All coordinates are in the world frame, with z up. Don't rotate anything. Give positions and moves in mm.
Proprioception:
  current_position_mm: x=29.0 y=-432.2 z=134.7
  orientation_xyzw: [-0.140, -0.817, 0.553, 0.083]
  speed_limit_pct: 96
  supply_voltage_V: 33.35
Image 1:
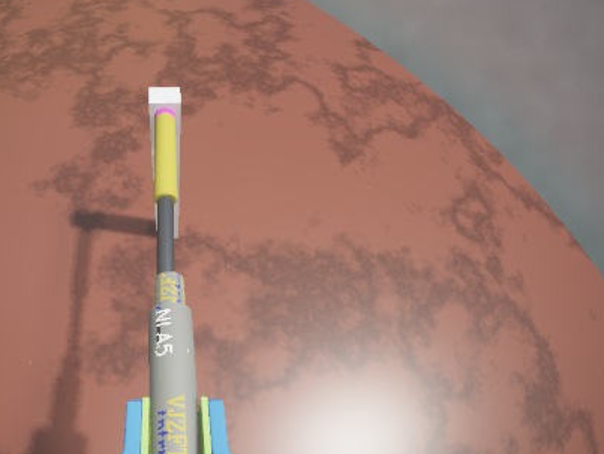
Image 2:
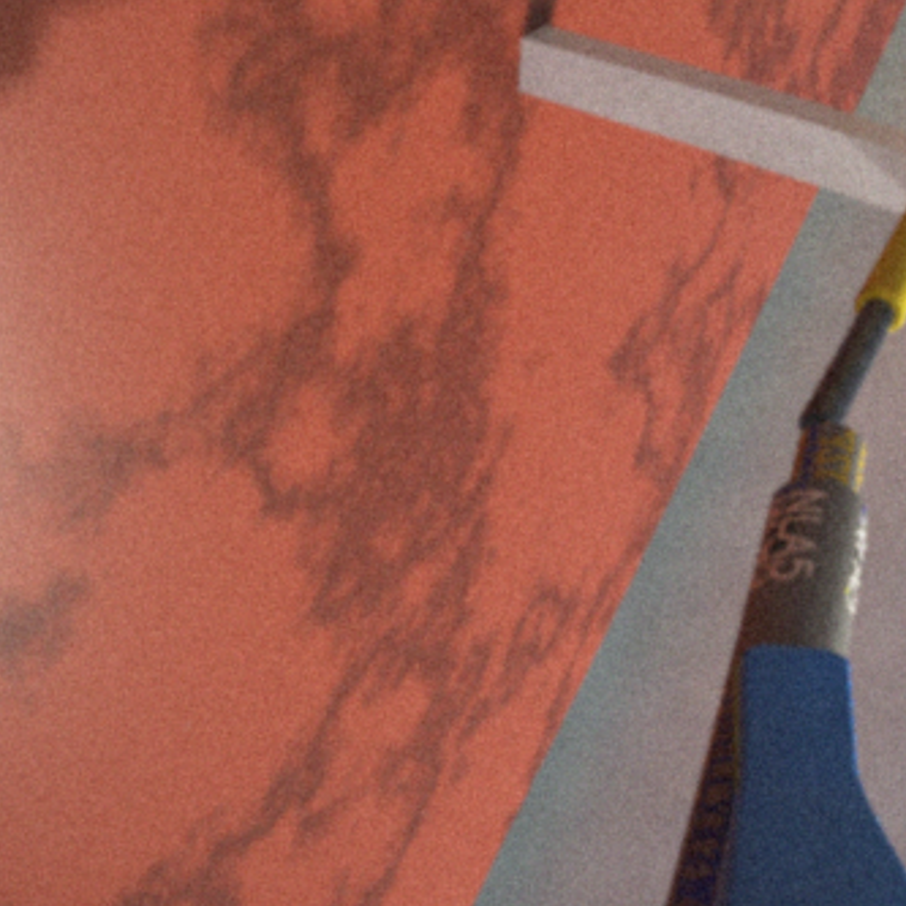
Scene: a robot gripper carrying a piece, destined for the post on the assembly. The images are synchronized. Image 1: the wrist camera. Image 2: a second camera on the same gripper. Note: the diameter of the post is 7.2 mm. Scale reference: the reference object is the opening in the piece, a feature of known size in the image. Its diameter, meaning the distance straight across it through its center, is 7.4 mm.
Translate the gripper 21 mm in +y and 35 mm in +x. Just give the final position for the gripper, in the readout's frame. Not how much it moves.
x=64.0 y=-411.2 z=134.7
